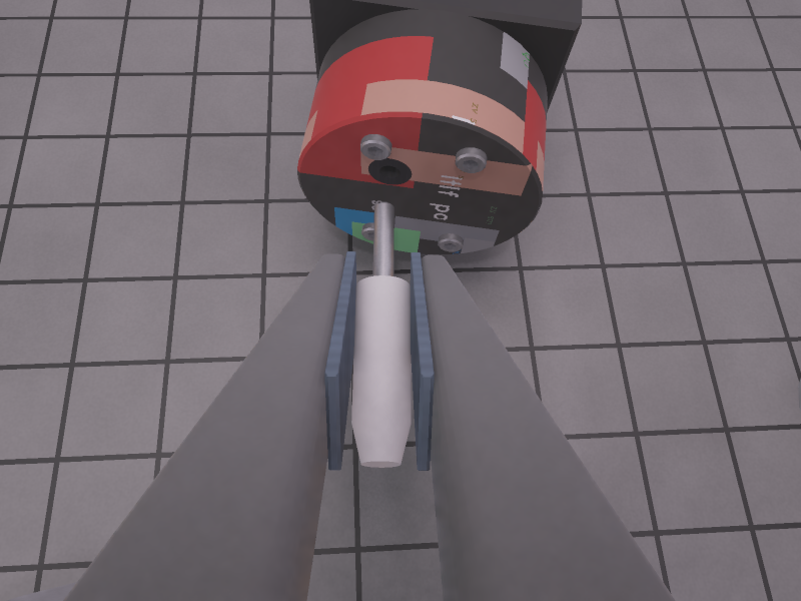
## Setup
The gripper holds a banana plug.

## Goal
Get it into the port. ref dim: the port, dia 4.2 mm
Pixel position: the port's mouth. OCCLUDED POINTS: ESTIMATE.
[390, 171]
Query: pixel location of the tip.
[384, 205]
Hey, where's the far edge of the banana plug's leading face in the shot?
[383, 209]
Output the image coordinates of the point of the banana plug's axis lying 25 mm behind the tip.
[382, 321]
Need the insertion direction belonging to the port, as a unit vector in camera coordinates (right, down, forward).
[0.13, -0.91, 0.40]
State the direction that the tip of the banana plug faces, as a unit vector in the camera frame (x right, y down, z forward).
[0.00, -0.92, 0.40]
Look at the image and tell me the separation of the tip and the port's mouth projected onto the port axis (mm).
8
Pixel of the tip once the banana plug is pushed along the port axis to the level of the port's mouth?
[390, 171]
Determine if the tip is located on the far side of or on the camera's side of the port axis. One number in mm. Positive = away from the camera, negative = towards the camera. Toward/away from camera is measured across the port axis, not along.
0
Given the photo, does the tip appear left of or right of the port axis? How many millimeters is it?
0 mm
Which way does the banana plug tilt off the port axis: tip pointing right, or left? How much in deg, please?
7° left
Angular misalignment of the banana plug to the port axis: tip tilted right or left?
Left
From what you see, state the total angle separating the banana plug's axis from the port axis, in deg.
7
